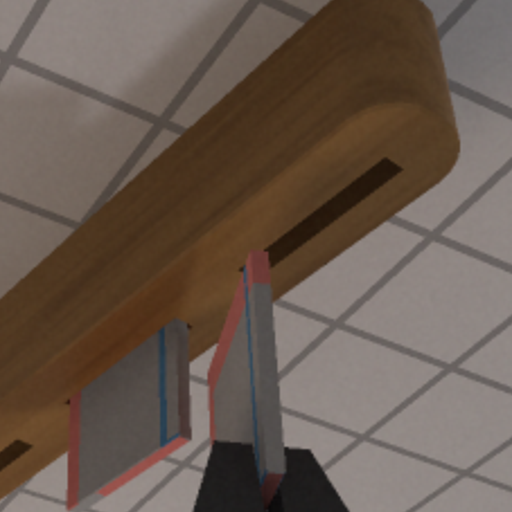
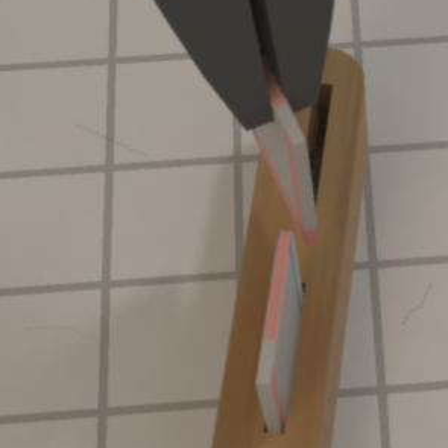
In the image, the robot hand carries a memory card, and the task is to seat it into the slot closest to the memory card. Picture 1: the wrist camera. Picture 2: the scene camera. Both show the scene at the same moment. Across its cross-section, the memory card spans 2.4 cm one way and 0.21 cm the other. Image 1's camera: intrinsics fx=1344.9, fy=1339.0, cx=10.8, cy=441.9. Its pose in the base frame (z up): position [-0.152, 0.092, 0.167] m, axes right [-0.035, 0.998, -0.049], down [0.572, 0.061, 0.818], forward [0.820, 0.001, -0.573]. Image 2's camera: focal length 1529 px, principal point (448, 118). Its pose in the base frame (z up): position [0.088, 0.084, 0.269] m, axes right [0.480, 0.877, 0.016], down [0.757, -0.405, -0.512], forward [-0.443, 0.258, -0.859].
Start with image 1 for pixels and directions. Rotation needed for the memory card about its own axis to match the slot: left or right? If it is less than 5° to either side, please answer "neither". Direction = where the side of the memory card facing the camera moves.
Right
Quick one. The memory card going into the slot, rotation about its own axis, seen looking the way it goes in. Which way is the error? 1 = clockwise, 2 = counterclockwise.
2
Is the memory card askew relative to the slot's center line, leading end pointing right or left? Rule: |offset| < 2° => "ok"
ok
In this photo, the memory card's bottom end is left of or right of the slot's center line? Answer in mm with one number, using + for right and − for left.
-11
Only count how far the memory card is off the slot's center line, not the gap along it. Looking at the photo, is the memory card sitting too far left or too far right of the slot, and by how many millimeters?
Too far left, 11 mm
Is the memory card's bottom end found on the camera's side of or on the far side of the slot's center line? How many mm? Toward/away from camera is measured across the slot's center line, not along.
6 mm to the far side
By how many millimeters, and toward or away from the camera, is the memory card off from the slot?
6 mm away from the camera.
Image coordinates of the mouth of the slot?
(316, 222)
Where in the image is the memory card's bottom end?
(236, 314)
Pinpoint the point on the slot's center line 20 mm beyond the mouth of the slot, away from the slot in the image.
(330, 346)
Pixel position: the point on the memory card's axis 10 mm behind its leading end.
(239, 376)
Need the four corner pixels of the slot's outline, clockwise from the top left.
(237, 270), (385, 156), (403, 169), (255, 280)
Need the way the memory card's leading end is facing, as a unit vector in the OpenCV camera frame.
[0.05, -0.82, 0.57]
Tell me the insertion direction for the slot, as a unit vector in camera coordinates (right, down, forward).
[0.05, -0.82, 0.57]
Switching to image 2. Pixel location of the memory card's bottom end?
(283, 183)
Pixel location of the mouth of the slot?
(314, 147)
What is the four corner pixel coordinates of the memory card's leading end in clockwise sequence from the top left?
(249, 127), (261, 122), (319, 243), (307, 248)
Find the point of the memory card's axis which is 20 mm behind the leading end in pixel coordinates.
(273, 119)
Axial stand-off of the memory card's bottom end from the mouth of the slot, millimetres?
9 mm
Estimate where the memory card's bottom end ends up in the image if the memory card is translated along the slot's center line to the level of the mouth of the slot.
(287, 209)
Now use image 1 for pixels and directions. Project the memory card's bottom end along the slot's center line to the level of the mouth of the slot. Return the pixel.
(232, 263)
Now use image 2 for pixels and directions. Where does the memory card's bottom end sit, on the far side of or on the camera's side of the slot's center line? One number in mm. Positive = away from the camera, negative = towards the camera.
-11
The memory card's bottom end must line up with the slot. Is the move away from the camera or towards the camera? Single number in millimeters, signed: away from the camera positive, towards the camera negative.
11
